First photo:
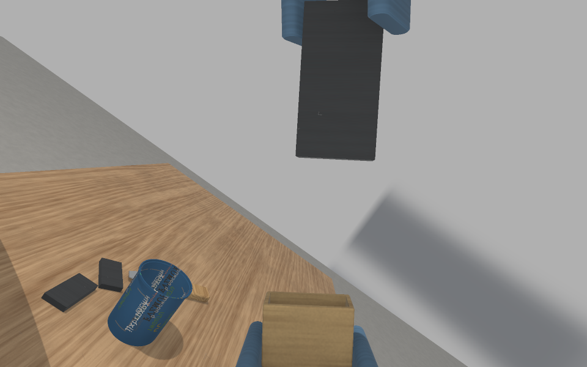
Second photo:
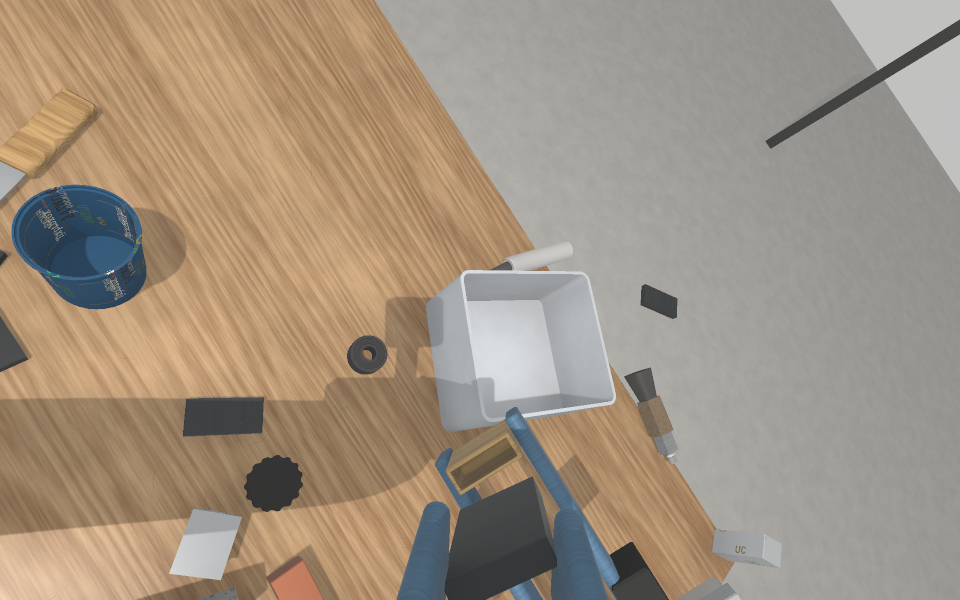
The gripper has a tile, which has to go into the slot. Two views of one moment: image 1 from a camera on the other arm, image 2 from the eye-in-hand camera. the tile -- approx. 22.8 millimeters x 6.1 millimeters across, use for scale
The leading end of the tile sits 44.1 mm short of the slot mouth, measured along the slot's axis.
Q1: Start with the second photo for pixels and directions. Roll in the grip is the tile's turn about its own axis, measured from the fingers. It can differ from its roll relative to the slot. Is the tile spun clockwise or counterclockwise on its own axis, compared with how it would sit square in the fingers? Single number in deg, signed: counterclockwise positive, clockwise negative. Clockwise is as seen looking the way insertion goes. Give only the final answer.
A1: +27
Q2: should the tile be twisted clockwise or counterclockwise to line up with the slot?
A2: counterclockwise
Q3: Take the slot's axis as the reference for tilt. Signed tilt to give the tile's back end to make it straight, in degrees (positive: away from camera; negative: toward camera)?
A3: +3°
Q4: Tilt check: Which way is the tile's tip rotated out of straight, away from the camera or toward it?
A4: The tip is rotated 3° away from the camera.
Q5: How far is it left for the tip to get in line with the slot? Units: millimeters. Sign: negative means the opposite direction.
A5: +6.3
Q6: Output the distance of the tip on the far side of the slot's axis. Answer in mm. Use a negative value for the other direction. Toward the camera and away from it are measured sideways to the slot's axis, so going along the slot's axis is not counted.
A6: -2.3
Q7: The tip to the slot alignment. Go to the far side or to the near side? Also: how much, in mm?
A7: 2.3 mm to the far side
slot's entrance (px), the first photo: (308, 299)
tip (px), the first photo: (334, 158)
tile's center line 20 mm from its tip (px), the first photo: (338, 91)
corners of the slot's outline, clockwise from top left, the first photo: (270, 292), (345, 295), (349, 306), (267, 303)
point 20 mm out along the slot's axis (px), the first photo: (310, 236)
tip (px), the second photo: (500, 502)
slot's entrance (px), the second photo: (483, 464)
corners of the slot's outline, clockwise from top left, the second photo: (450, 472), (506, 437), (517, 455), (461, 490)
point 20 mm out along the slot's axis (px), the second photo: (481, 481)
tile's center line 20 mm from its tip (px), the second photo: (500, 528)
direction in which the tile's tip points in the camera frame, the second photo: [0.04, 0.08, 1.00]
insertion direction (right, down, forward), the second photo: [0.04, 0.03, 1.00]
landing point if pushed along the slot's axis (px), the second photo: (501, 459)
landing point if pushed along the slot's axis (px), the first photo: (329, 302)
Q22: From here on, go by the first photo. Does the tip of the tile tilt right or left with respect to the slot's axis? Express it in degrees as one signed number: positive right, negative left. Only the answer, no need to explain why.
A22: -1
